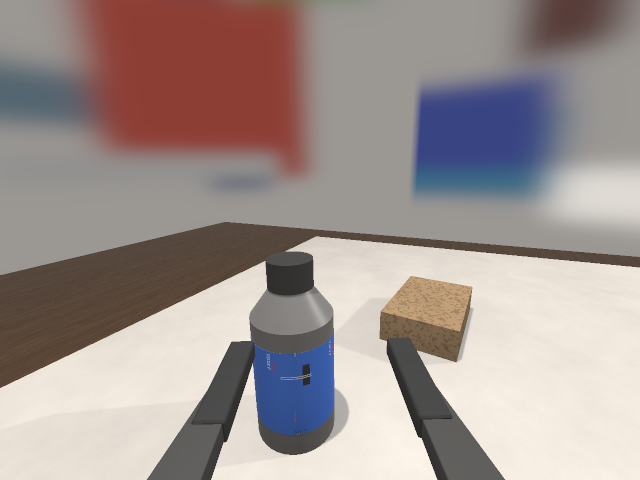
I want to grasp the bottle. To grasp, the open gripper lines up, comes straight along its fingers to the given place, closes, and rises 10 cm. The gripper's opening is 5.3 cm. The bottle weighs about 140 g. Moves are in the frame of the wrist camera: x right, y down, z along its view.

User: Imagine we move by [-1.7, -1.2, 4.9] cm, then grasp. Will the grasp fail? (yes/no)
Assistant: yes

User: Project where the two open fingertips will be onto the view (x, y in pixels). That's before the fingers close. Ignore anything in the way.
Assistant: [244, 296] and [337, 294]

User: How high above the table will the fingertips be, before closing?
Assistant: 9.6 cm
